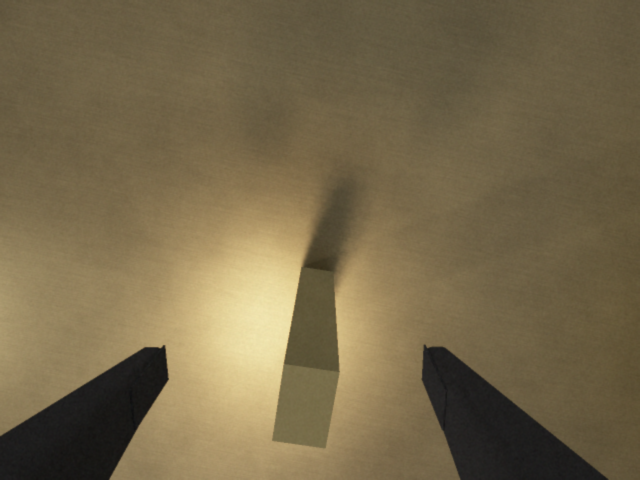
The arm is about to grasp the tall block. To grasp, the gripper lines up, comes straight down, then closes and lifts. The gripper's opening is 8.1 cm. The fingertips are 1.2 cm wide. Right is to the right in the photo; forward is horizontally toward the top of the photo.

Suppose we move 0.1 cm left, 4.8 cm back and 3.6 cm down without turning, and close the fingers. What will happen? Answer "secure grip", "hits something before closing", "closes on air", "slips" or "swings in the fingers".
slips

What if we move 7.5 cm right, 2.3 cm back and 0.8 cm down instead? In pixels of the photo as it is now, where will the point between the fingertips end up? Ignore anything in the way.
(514, 410)

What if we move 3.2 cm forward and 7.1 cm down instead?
(304, 220)

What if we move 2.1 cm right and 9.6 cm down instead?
(345, 269)

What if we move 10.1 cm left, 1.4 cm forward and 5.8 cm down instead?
(76, 264)
